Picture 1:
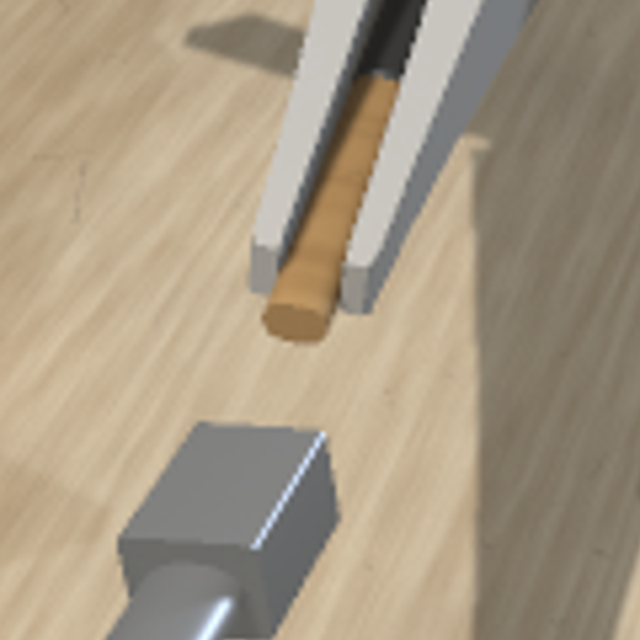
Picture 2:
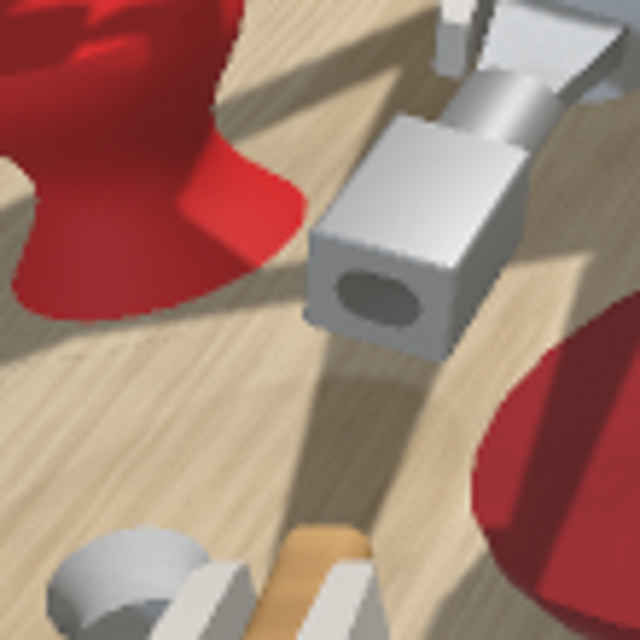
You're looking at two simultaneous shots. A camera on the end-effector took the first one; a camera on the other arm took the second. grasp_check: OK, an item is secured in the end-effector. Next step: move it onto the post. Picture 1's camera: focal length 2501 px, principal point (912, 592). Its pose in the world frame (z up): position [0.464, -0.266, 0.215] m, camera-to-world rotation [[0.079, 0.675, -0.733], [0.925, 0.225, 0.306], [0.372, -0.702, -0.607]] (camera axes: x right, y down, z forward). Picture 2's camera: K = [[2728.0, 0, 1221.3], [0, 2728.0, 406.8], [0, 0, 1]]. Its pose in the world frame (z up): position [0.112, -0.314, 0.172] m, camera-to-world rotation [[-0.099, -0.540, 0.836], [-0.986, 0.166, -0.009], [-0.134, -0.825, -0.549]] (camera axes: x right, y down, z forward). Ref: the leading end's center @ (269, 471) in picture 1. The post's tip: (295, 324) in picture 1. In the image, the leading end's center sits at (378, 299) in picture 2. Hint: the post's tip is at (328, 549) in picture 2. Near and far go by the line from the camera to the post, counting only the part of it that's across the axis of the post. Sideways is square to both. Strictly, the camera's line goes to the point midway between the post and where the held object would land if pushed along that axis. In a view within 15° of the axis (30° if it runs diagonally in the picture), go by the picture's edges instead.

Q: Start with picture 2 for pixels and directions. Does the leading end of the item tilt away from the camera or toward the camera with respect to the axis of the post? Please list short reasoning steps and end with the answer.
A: Leading end at (378, 299)
30 mm back along its center line: (511, 102)
If it were straight, that would be at (466, 102)
The difference has a component of 20.2 px toward the camera
At about 9.86 px/mm, that's 20.2 / 9.86 = 2.0 mm
Its back end leans asin(2.0 / 30) = 4° that way, so its leading end points away from the camera
So: away
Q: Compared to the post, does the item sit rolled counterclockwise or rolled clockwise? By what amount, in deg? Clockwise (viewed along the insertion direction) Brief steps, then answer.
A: Across its leading end, its midline runs from (304, 277) to (451, 320)
Matched to the post, that would run from (306, 293) to (450, 304)
So it's rolled about 15° counterclockwise
So: 15 degrees counterclockwise
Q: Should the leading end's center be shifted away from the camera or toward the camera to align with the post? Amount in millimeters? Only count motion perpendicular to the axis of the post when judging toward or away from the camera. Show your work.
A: Picture 2: leading end at (378, 299), post at (328, 549)
Picture 1: leading end at (269, 471), post at (295, 324)
Let g be the gap along the axis, d the offset away from picture 2's camera, and s the offset to the right in picture 2
s ≈ -3.8 mm
In picture 2 it looks 19.0 mm out along the axis: 0.67 g - 0.74 d - 0.01 s = 19.0
In picture 1 it looks 12.5 mm out along the axis: 0.57 g + 0.64 d + 0.52 s = 12.5
Solving: g = 26.9 mm, d = -1.3 mm
So: 1.3 mm away
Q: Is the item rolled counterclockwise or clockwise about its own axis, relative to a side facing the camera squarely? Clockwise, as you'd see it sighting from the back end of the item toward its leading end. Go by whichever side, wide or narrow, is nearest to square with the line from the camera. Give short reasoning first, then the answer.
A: Across its leading end, its midline runs from (304, 277) to (451, 320)
Square to the camera, that would run from (311, 257) to (444, 340)
So it's rolled about 22° clockwise
So: clockwise
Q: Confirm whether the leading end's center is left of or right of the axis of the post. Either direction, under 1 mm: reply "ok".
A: left
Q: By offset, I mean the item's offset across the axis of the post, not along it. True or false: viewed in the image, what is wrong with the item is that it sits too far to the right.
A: False
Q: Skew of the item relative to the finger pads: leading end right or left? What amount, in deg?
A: 7 degrees left
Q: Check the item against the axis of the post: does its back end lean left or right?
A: right
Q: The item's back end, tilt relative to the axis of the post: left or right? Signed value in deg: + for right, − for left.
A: 6
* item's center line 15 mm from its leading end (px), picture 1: (206, 572)
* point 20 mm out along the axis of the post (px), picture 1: (250, 446)
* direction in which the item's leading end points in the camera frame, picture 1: [0.13, -0.58, 0.80]
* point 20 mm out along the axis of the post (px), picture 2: (399, 380)
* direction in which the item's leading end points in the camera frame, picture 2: [-0.13, 0.59, -0.80]
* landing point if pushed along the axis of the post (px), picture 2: (280, 516)
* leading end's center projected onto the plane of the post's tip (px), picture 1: (327, 305)
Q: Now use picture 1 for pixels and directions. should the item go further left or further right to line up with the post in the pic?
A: further left
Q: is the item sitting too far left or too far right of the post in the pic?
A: too far right
